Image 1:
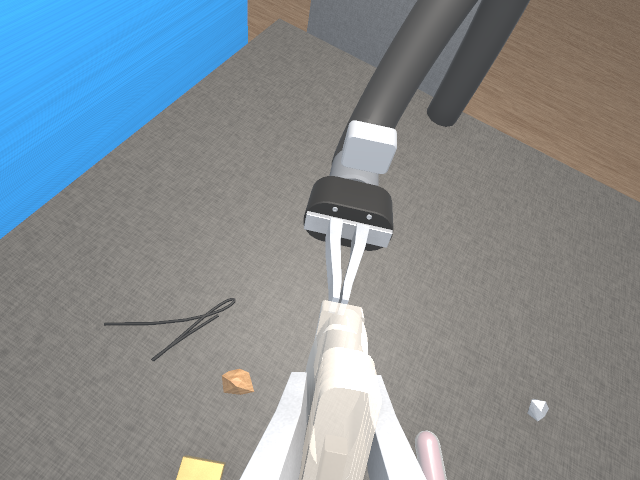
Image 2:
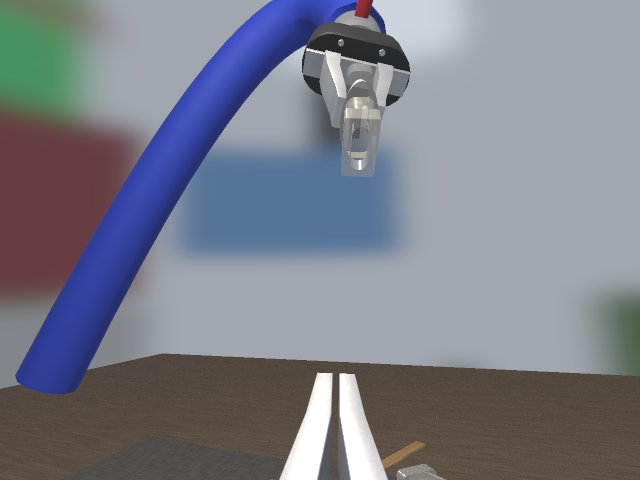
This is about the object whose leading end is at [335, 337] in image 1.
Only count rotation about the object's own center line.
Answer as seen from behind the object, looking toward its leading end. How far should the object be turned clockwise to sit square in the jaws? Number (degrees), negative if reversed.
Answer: -10

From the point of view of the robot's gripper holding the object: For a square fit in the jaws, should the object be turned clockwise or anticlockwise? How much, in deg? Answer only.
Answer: anticlockwise, 10°

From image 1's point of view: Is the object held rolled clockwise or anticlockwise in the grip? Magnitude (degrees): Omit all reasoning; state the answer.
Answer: clockwise, 10°
